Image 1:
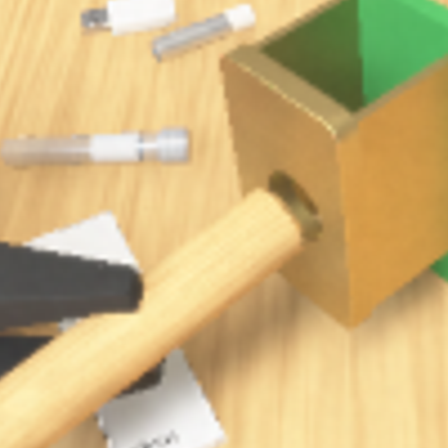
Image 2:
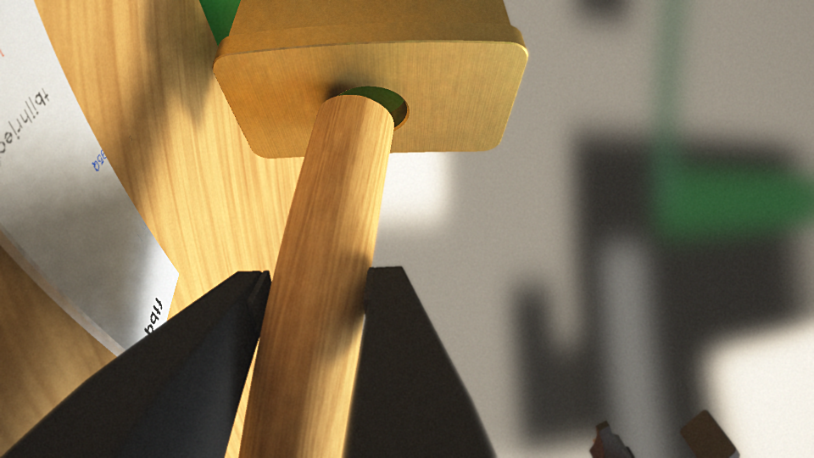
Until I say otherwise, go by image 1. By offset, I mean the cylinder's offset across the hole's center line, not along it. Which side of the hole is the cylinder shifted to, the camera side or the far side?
The far side, 4 mm.
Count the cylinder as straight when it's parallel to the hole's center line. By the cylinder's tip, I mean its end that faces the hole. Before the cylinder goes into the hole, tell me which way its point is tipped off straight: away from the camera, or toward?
Toward
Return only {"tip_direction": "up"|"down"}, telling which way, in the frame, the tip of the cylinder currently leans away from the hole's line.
{"tip_direction": "up"}
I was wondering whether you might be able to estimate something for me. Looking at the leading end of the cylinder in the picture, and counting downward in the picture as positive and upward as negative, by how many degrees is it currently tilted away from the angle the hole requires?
-3°
